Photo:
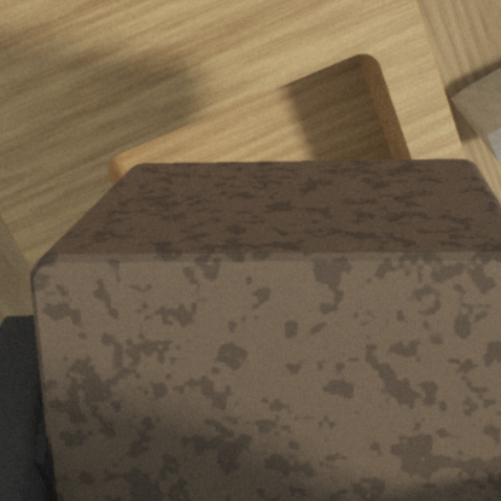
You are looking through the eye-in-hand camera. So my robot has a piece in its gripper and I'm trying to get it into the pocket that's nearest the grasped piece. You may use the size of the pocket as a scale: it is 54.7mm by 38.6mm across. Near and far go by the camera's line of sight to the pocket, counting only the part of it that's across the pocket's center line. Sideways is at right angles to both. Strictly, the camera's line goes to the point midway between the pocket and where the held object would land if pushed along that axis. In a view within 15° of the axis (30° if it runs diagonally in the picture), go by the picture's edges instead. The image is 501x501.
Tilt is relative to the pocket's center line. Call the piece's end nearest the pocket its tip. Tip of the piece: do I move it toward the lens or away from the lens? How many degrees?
Toward the lens, 11°
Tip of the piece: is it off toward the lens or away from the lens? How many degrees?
Away from the lens, 11°
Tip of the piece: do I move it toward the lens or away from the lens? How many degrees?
Toward the lens, 11°
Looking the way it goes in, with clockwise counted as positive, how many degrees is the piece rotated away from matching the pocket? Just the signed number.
+20
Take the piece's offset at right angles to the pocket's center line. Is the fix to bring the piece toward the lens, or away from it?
Away from the lens, 1 mm.
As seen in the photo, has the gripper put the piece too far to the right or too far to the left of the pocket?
It has put it too far to the left.
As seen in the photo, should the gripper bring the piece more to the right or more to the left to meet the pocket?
It should bring it more to the right.
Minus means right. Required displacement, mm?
-1 mm
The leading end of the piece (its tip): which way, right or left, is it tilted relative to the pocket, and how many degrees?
Right, 9°
